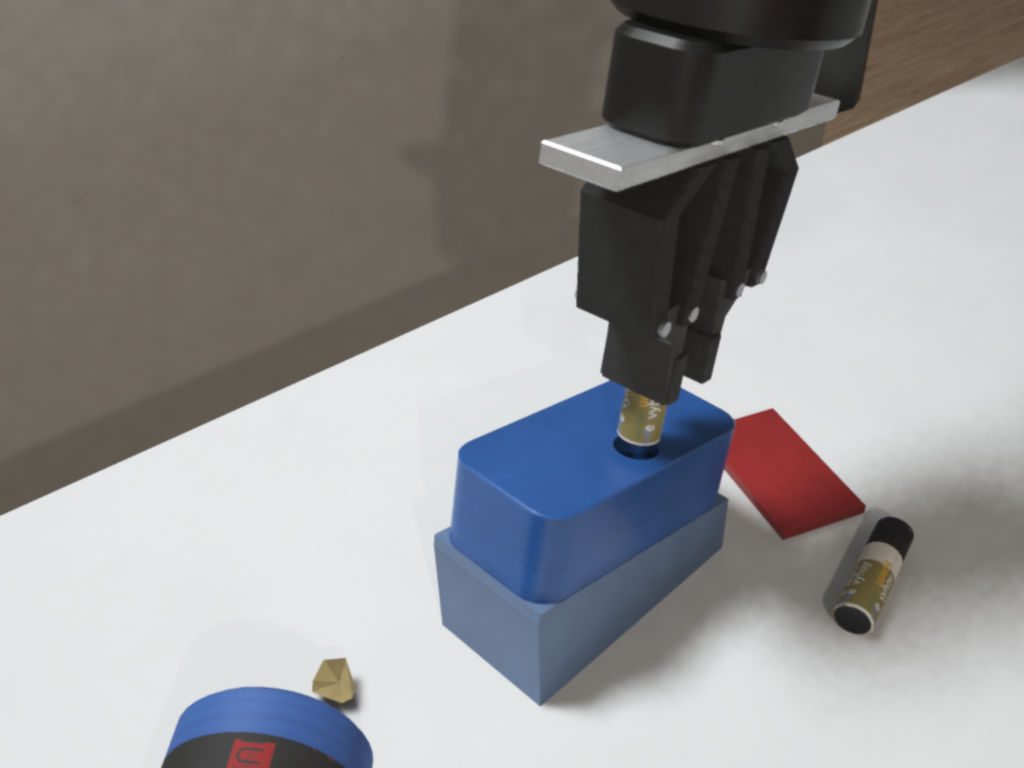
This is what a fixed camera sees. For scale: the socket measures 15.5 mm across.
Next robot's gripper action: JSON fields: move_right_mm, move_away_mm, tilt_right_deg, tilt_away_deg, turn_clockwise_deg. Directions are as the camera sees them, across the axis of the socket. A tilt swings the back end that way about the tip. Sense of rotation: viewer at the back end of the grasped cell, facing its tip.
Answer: {"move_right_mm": 0.0, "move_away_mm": 0.0, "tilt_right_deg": 0, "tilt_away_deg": 0, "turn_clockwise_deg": 0}
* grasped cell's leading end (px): [638, 434]
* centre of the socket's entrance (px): [636, 446]
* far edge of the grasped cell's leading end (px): [640, 423]
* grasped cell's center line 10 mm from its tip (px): [643, 408]
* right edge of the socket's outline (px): [659, 451]
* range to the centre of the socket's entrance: 35.1 cm
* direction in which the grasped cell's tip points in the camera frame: [-0.11, 0.86, 0.49]

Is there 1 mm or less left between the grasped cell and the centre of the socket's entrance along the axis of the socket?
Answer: no
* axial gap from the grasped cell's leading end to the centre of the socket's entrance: 4.9 mm
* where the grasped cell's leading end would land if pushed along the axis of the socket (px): [636, 446]
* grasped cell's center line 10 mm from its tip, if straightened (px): [643, 408]
